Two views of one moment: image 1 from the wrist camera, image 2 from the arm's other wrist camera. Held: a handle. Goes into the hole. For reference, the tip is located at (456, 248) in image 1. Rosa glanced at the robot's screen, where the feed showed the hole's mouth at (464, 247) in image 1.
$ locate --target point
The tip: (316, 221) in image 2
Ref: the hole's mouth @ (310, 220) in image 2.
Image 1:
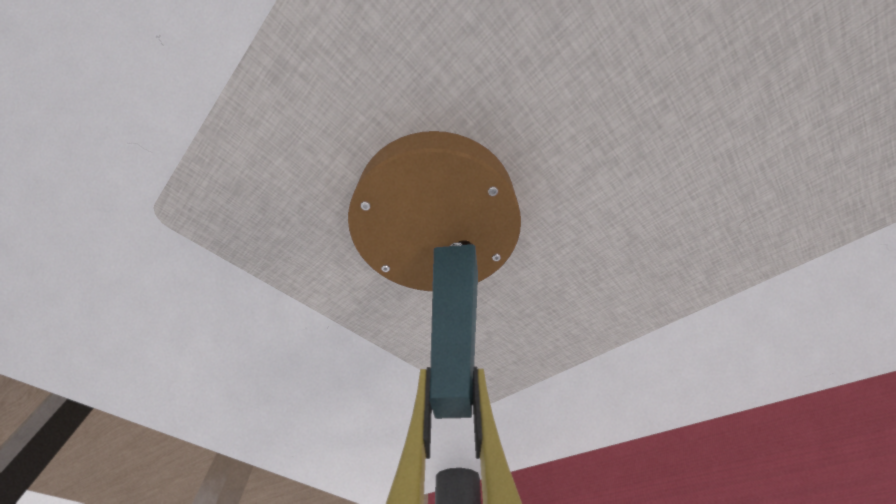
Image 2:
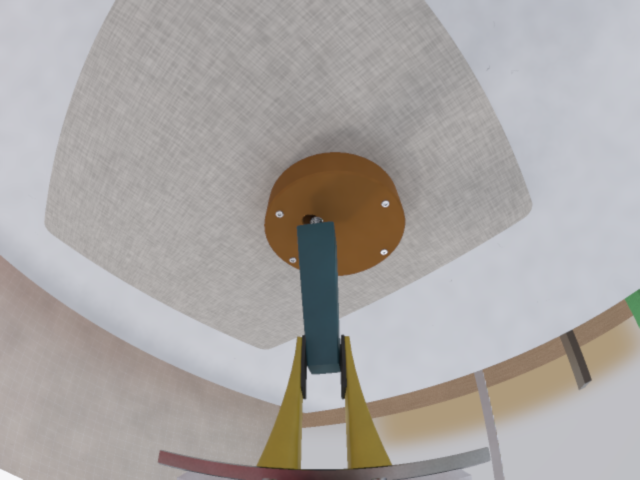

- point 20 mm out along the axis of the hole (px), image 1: (465, 272)
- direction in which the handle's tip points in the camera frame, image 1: [0.04, -0.59, 0.80]
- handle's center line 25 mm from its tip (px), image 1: (455, 278)
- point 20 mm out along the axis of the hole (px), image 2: (309, 244)
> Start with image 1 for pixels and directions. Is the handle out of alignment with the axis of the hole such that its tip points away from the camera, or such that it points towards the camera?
away
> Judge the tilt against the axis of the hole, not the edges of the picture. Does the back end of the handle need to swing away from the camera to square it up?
Yes
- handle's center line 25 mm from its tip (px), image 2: (318, 252)
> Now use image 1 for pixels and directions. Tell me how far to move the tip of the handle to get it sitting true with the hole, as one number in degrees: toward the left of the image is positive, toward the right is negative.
2°
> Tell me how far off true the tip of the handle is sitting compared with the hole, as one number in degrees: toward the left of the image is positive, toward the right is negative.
-2°
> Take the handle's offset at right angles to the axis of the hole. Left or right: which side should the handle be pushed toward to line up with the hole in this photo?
right
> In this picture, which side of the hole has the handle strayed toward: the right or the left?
It has strayed toward the left.
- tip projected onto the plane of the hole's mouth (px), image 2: (316, 221)
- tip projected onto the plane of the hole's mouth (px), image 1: (456, 247)
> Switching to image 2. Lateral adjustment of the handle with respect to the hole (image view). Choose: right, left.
Left
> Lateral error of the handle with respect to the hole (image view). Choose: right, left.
Right
